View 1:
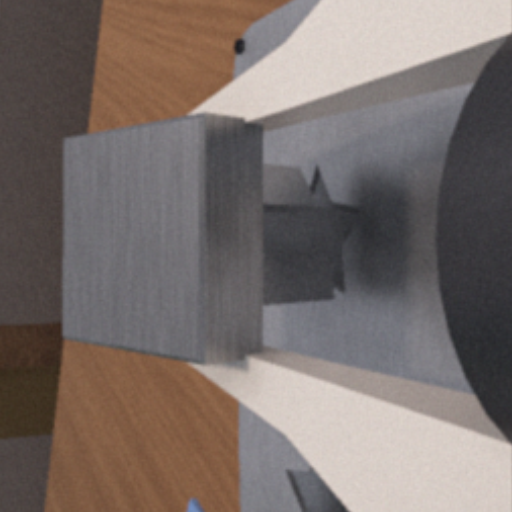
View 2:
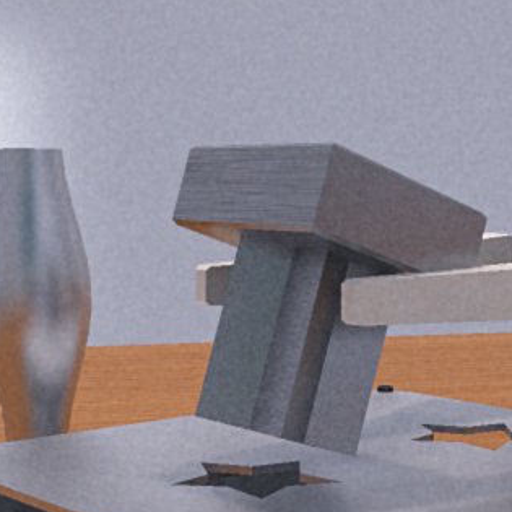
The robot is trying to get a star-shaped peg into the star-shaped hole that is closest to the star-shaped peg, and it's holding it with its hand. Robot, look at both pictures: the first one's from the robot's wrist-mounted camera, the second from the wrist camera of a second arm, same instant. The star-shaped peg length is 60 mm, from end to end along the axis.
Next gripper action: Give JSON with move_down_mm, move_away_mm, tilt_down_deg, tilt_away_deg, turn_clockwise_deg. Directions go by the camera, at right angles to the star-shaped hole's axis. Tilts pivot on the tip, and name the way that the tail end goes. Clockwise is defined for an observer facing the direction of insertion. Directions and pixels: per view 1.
{"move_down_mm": -1.0, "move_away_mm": 4.5, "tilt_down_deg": 0, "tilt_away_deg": 18, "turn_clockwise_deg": -2}
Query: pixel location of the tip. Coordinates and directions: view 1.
[299, 238]
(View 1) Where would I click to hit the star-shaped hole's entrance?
[318, 235]
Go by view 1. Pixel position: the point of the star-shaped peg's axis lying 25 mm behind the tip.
[235, 238]
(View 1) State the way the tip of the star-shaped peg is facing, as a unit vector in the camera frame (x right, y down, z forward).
[0.78, 0.00, 0.63]
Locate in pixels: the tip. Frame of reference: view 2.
[273, 436]
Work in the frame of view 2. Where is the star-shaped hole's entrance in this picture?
[254, 477]
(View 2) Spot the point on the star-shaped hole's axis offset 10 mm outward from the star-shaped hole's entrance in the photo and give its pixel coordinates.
[255, 433]
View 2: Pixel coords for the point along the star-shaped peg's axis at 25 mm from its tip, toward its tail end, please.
[300, 329]
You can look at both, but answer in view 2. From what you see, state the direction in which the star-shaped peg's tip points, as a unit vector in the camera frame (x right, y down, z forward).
[-0.25, 0.97, -0.03]
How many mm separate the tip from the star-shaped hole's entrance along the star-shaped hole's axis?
9.0 mm
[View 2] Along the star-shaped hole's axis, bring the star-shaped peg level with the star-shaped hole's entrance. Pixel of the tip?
[273, 475]
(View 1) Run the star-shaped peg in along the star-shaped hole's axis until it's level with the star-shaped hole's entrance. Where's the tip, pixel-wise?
[327, 238]
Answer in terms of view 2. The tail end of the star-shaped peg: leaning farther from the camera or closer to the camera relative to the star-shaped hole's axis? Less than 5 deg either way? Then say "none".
Farther
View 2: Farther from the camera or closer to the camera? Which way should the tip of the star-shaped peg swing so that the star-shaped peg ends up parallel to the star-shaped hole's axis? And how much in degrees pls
12 deg farther
